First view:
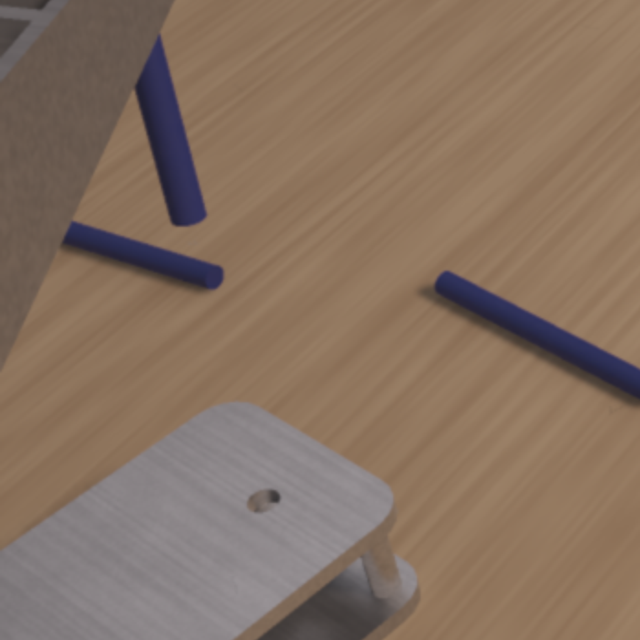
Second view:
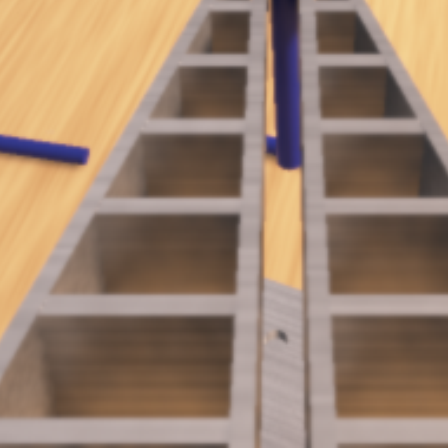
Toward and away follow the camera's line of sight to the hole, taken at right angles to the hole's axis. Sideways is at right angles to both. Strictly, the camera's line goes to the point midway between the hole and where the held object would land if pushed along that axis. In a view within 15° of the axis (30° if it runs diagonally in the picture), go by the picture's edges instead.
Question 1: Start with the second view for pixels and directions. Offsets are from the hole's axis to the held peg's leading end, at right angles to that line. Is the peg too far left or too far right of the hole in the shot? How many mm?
Right, 2.7 mm

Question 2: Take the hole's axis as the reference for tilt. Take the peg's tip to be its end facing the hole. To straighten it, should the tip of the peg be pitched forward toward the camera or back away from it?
The tip should be pitched back away from the camera.

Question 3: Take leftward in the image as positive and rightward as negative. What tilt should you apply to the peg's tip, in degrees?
1.8°

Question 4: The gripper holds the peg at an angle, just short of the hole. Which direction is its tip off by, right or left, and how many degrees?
Right, 1.8 degrees

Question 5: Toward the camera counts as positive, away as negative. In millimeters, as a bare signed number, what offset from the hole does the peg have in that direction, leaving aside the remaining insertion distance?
-1.4

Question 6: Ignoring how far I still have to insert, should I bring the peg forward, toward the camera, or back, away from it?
I should bring it forward.

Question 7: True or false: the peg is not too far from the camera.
False
